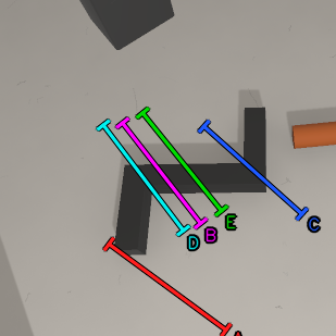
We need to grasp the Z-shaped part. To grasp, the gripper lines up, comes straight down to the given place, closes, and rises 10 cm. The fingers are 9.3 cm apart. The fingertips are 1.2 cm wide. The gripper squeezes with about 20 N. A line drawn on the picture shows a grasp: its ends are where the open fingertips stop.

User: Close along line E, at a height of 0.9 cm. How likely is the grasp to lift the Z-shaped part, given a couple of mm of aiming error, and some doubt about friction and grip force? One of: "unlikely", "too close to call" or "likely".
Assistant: likely
